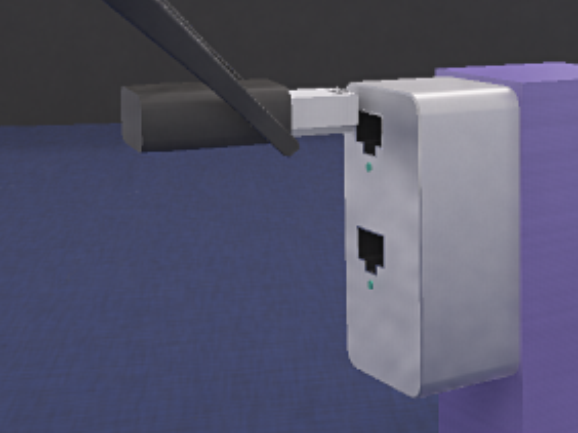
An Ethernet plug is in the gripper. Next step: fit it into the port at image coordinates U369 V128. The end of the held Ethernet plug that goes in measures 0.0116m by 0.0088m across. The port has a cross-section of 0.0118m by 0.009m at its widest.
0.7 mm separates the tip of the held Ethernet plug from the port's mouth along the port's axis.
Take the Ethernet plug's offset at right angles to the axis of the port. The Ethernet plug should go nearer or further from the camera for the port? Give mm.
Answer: Nearer, 7.6 mm.
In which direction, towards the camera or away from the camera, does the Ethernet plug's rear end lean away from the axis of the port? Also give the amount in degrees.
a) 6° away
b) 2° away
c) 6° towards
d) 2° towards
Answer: a
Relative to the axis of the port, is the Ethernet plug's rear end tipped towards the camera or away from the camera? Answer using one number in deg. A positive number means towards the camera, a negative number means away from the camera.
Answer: -6
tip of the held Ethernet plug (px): [348, 105]
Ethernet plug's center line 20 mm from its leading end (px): [254, 111]
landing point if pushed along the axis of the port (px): [351, 105]
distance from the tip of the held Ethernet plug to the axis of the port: 0.0093 m
